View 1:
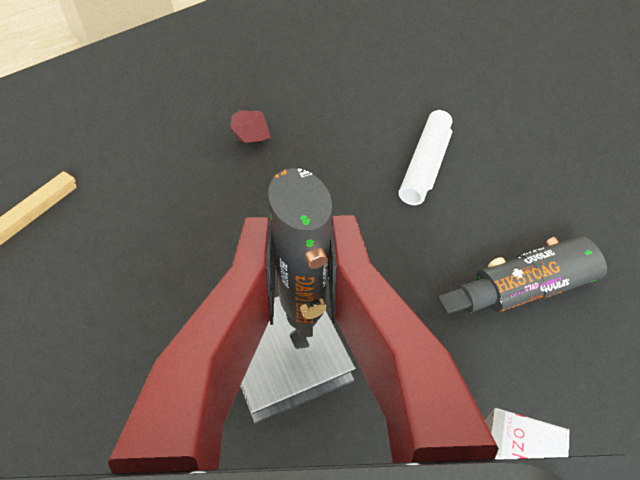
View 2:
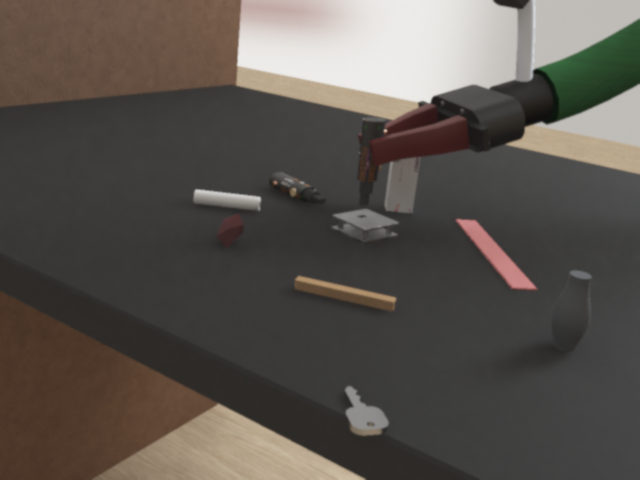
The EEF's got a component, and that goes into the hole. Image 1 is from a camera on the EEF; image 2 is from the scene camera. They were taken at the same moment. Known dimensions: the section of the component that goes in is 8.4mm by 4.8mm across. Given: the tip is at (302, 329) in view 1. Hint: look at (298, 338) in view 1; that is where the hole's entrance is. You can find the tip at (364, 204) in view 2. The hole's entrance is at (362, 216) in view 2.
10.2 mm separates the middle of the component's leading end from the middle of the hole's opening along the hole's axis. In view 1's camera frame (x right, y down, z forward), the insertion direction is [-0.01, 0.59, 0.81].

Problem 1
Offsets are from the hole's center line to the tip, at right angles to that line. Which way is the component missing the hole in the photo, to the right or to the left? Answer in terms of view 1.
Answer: It's missing it to the right.
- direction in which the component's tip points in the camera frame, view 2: [-0.10, 0.93, 0.34]
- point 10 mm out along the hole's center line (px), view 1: (298, 326)
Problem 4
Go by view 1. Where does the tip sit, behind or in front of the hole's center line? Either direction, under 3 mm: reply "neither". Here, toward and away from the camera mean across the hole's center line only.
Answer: neither
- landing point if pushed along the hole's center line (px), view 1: (303, 341)
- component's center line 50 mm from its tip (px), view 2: (371, 146)
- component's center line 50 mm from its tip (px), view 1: (301, 249)
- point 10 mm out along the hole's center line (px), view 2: (363, 205)
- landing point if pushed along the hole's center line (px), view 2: (362, 215)
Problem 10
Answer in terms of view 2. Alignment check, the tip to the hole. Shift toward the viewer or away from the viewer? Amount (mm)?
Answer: toward, 2.0 mm
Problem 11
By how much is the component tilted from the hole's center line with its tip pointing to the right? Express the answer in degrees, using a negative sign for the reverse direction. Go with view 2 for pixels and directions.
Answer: 0
